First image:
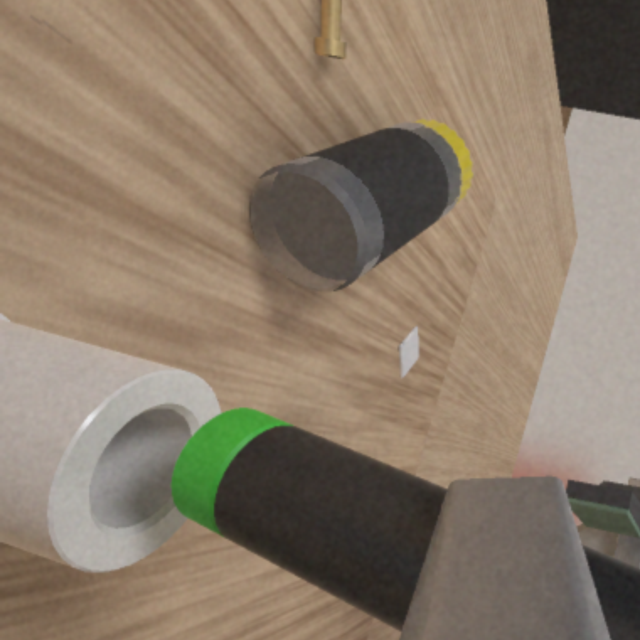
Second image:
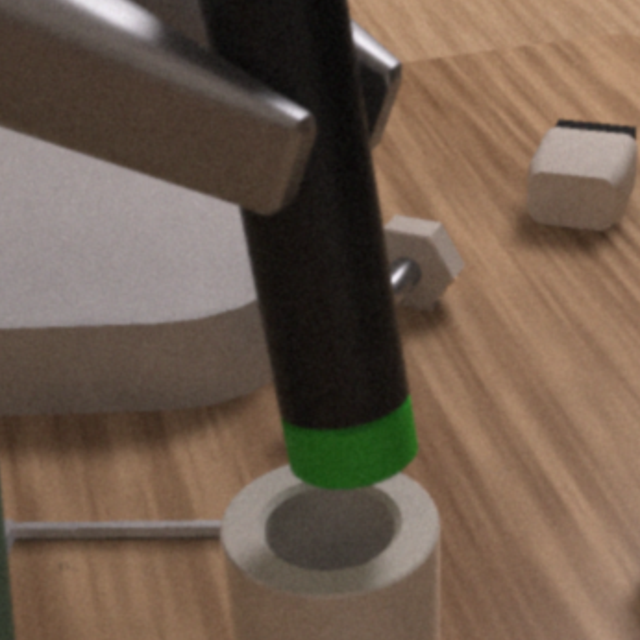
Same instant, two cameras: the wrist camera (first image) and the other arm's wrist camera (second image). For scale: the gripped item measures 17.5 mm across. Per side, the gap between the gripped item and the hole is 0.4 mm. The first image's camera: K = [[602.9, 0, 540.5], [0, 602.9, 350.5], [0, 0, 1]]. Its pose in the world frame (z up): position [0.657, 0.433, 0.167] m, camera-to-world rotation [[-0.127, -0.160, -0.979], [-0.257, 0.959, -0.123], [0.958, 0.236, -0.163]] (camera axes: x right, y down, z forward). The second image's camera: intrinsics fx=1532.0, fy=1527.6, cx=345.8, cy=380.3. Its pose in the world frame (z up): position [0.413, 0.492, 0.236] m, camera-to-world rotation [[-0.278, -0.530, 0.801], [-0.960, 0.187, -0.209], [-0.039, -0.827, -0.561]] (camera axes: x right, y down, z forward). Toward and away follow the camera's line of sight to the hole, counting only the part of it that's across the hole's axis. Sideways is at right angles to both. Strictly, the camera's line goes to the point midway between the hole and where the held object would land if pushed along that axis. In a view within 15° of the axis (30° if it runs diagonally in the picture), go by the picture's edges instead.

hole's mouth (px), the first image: (151, 469)
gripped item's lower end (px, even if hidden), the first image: (223, 462)
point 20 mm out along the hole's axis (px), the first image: (269, 506)
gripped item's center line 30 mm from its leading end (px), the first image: (384, 537)
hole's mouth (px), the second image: (329, 522)
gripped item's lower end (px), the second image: (355, 461)
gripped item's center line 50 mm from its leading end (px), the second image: (291, 101)
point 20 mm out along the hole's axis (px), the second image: (322, 404)
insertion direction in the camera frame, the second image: [0.04, 0.83, 0.56]
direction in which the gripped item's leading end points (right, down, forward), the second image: [0.16, 0.90, 0.40]
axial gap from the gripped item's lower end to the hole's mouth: 10 mm
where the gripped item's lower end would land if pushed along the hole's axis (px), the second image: (357, 520)
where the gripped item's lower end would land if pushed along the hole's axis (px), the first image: (164, 444)
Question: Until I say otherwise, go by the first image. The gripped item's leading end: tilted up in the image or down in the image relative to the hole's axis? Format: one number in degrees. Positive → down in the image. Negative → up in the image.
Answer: -6
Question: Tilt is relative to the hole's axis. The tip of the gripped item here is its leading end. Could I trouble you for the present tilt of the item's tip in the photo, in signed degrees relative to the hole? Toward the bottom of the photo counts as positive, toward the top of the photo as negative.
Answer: -6°
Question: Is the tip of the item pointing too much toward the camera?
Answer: No
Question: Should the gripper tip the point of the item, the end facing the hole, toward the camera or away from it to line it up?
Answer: Toward the camera
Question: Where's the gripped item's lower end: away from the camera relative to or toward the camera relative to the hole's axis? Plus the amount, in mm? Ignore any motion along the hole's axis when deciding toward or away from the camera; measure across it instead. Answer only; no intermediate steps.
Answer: 0 mm
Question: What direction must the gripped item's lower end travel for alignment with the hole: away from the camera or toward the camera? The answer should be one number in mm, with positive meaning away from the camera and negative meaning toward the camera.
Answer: 0
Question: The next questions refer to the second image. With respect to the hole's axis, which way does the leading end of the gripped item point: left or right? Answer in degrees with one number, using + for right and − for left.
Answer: 7
